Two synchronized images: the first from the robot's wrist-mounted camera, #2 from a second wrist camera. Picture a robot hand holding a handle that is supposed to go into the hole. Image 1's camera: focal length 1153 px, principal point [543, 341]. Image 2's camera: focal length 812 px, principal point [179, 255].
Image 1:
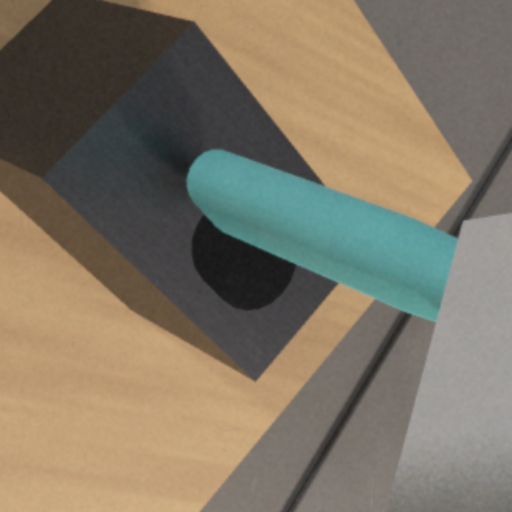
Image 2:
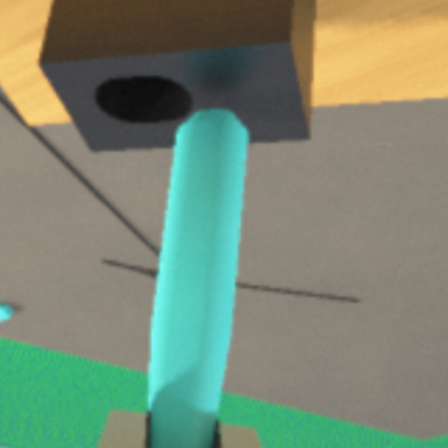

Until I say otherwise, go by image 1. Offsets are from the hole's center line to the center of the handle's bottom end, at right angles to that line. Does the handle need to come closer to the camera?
No.

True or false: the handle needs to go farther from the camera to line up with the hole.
True

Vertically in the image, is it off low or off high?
High

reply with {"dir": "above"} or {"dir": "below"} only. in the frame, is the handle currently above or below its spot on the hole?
{"dir": "above"}

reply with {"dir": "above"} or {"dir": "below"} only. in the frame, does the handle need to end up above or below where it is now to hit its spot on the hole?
{"dir": "below"}
